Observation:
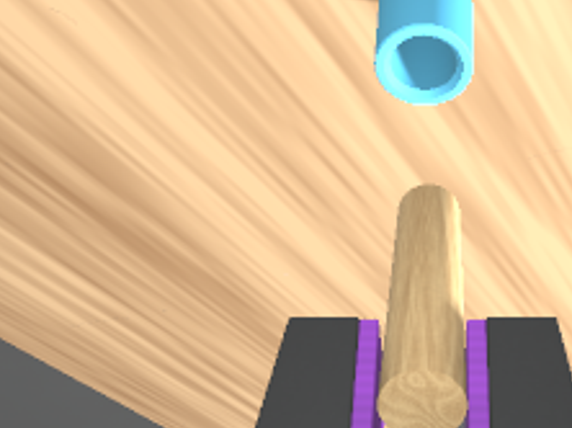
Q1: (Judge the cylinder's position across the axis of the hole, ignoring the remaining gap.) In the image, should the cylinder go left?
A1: Yes
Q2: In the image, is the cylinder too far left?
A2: No
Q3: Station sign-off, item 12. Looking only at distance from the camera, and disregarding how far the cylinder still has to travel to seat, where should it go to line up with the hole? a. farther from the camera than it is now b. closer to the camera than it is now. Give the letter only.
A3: b
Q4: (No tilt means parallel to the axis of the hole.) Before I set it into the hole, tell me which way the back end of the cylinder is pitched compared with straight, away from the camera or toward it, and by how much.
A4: Toward the camera by 24°
